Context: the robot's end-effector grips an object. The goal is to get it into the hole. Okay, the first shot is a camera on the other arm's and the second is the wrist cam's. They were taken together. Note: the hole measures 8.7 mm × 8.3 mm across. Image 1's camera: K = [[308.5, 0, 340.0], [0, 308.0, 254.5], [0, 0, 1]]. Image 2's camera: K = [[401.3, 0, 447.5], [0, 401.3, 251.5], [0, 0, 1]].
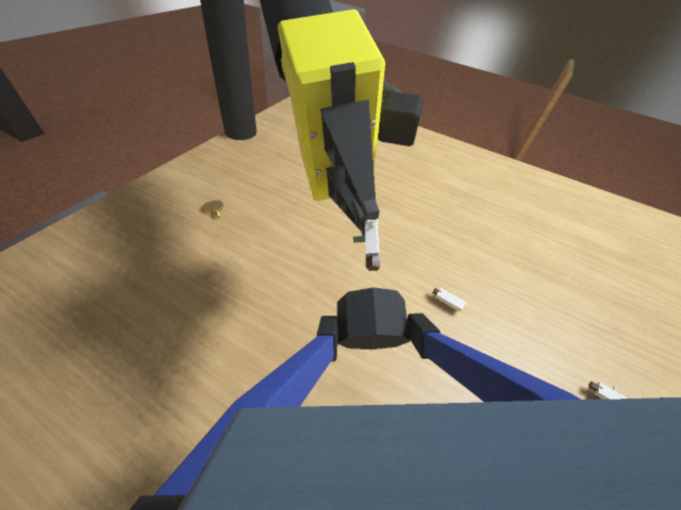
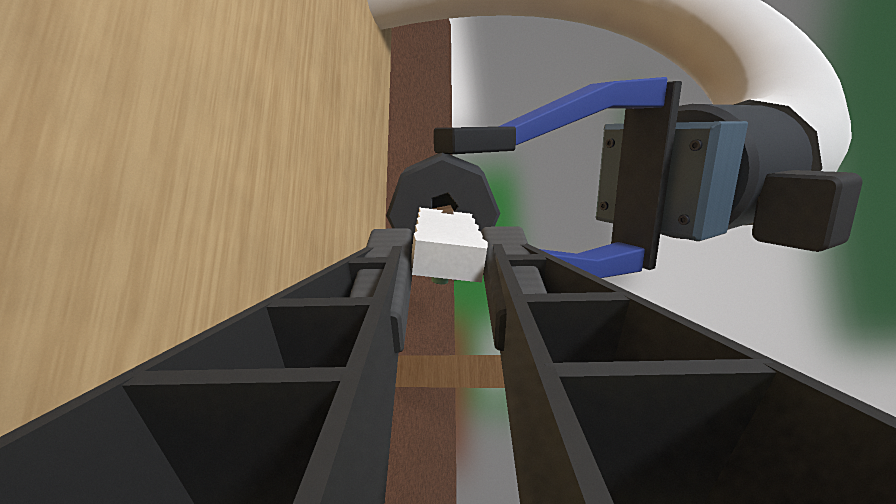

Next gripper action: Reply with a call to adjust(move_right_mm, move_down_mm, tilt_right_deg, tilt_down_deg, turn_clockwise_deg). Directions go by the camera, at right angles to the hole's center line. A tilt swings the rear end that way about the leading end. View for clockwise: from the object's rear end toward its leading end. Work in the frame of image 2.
adjust(0.0, 0.0, -2, 2, -8)
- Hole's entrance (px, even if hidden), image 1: [375, 298]
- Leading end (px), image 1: [373, 268]
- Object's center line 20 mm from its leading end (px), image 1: [372, 237]
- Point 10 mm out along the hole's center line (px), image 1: [374, 281]
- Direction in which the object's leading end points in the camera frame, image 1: [-0.01, 0.90, -0.44]
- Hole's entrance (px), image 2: [443, 206]
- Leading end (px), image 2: [443, 219]
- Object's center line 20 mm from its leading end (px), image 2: [445, 235]
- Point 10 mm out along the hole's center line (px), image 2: [443, 213]
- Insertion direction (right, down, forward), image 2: [-0.01, -0.30, 0.96]
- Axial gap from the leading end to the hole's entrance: 17.8 mm
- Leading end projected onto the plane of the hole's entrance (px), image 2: [443, 206]
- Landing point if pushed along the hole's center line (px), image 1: [375, 298]
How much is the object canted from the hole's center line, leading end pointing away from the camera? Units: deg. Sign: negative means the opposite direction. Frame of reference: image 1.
+1
